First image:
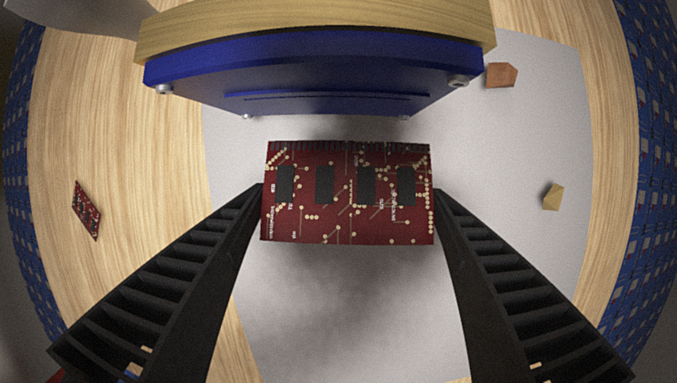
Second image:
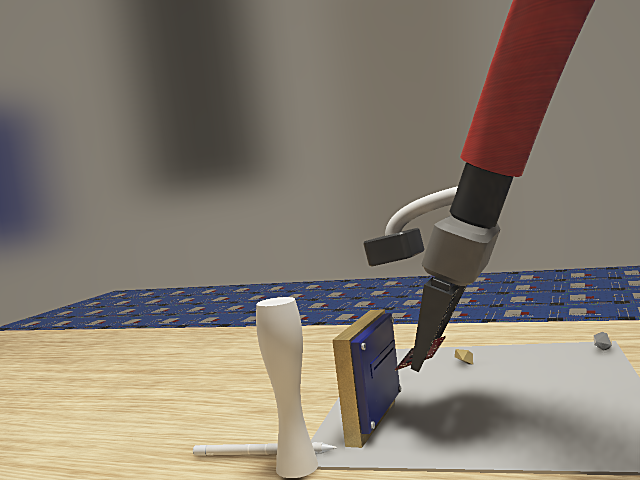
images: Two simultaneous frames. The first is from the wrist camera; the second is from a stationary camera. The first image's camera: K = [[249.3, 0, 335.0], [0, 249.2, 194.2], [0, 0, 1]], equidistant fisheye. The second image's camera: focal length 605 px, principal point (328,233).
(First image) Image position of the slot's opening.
(324,96)
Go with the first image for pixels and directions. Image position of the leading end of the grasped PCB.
(348,141)
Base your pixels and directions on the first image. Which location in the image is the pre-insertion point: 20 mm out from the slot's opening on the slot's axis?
(323,152)
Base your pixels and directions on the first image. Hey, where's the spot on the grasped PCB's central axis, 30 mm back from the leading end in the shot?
(347,224)
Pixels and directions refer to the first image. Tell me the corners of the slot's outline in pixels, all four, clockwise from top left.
(243,99), (410,99), (408,100), (246,100)
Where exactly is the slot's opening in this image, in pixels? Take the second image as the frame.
(384,358)
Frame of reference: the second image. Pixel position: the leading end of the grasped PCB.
(403,359)
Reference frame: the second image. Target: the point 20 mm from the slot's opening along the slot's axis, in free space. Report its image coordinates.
(405,358)
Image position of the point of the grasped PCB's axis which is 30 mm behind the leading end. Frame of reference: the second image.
(432,348)
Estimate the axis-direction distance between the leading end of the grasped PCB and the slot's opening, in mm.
15.7 mm
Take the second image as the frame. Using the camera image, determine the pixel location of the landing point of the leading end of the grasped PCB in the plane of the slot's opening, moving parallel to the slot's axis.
(387,359)
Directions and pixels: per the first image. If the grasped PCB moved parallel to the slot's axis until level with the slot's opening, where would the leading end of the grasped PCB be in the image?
(349,98)
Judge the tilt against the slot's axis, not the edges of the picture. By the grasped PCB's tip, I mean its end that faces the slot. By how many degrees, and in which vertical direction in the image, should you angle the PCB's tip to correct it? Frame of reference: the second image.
19° up
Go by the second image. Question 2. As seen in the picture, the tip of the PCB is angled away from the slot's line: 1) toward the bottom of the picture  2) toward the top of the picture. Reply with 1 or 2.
1
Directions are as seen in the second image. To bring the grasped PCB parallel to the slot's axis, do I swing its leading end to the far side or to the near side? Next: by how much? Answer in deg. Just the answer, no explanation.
near side, 6 deg
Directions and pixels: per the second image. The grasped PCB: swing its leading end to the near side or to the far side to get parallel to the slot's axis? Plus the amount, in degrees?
near side, 6 deg
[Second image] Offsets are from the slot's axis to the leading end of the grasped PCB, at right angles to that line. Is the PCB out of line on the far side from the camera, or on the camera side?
On the far side from the camera, 9.5 mm.
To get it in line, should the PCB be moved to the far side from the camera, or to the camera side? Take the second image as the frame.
To the camera side, 9.5 mm.
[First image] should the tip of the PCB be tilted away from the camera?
no
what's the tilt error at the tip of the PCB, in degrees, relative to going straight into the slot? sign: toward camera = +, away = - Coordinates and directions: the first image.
-20°
